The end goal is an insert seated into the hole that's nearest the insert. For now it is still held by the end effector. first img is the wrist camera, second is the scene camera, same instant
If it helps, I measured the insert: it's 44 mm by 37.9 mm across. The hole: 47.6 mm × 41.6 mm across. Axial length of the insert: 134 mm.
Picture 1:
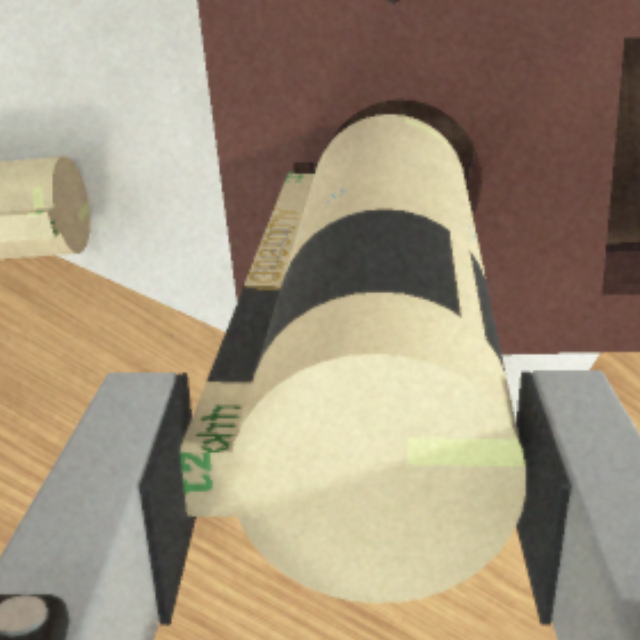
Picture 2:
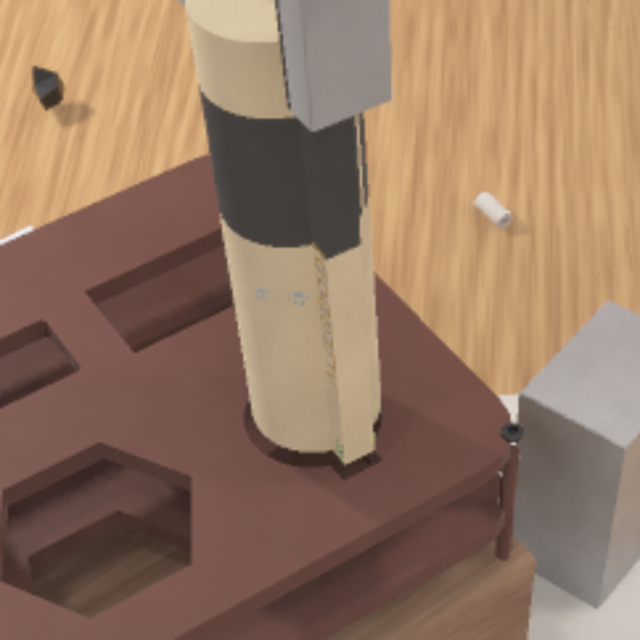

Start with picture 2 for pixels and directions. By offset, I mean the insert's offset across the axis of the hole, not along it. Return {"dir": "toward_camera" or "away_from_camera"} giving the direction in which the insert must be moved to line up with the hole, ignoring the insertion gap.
{"dir": "away_from_camera"}
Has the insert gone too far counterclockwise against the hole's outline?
No
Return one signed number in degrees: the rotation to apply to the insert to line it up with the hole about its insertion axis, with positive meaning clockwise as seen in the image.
-3
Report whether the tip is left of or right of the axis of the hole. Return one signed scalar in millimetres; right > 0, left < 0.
+1.3
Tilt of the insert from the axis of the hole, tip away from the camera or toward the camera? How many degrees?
1° toward
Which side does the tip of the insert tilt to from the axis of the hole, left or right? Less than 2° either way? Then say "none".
none
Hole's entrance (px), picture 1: (399, 185)
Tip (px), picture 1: (388, 193)
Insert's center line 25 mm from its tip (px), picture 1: (387, 224)
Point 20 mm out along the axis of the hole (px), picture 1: (397, 209)
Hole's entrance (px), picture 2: (313, 413)
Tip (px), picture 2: (316, 403)
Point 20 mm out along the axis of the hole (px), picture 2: (309, 367)
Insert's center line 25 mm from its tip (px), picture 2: (309, 342)
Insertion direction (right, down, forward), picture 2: [0.04, 0.59, 0.81]
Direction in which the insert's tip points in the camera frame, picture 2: [0.06, 0.60, 0.80]
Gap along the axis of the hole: 6.9 mm
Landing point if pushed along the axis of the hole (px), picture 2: (317, 418)
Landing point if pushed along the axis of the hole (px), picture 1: (389, 185)
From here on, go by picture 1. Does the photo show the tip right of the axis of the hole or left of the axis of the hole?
Left
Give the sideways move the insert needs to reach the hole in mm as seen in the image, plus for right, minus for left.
+2.5 mm
